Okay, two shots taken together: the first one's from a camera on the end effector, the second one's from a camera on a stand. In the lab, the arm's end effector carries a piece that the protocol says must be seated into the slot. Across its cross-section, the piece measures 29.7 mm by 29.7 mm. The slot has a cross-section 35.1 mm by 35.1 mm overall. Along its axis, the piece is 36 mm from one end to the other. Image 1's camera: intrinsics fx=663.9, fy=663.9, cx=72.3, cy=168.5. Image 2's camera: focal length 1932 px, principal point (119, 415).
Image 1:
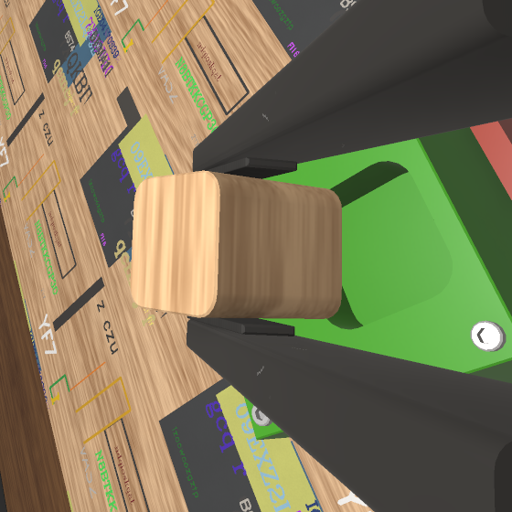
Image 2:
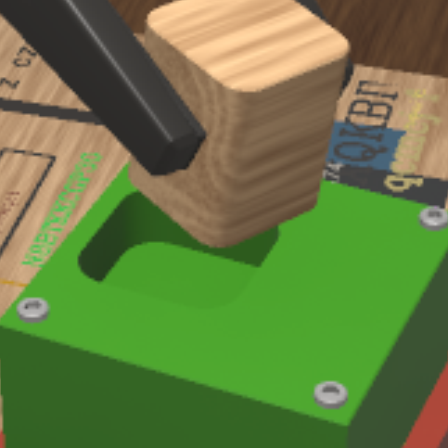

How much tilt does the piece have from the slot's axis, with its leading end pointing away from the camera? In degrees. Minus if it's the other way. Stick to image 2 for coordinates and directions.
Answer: 3
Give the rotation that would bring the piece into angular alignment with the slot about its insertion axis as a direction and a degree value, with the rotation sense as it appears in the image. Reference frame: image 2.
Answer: anticlockwise 26 deg
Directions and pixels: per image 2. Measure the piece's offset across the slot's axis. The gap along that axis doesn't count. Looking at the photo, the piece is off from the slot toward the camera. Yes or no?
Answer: Yes
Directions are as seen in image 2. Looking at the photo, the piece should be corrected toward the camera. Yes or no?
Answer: No
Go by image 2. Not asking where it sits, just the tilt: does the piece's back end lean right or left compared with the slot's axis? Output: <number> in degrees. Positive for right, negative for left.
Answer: 6
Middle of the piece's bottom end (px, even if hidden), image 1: (291, 252)
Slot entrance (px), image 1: (364, 245)
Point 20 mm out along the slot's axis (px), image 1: (315, 235)
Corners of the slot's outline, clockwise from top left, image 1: (285, 214), (398, 148), (465, 284), (331, 338)
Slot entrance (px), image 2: (179, 245)
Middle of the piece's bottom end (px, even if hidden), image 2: (222, 188)
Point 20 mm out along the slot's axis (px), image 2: (180, 164)
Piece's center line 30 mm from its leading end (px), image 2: (243, 60)
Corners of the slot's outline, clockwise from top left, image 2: (137, 180), (291, 220), (225, 317), (64, 272)
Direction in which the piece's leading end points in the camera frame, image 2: [-0.09, 0.71, 0.70]
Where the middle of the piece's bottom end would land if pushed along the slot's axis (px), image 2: (220, 258)
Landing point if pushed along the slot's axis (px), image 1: (332, 259)
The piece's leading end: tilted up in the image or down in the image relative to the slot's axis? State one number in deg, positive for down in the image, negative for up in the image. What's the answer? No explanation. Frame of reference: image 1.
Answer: -4
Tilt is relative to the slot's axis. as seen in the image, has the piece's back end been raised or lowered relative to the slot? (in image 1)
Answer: it's been lowered.
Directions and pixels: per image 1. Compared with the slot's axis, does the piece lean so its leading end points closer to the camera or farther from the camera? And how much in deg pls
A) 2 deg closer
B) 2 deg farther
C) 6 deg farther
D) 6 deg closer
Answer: D
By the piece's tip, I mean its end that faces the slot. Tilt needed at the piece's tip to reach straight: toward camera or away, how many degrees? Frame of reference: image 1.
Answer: Away, 6°
